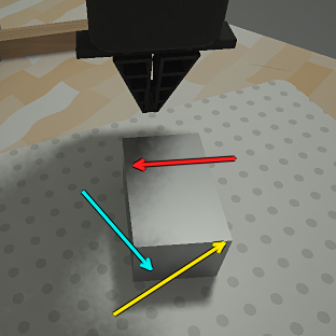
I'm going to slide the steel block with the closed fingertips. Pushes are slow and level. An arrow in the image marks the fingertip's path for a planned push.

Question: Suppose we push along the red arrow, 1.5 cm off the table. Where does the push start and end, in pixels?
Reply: From (233, 158) to (134, 165)

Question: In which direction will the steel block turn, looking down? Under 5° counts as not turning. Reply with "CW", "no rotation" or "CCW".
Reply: CCW
